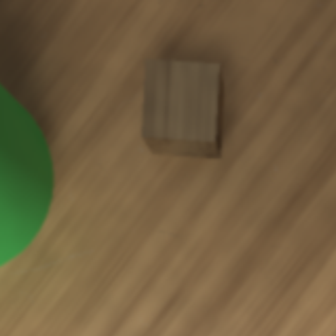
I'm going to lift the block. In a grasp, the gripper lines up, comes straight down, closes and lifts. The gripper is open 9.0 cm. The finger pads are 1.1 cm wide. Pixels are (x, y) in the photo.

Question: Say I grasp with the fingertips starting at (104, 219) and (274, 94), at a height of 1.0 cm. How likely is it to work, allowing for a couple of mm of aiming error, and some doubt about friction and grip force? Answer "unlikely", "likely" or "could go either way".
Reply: unlikely
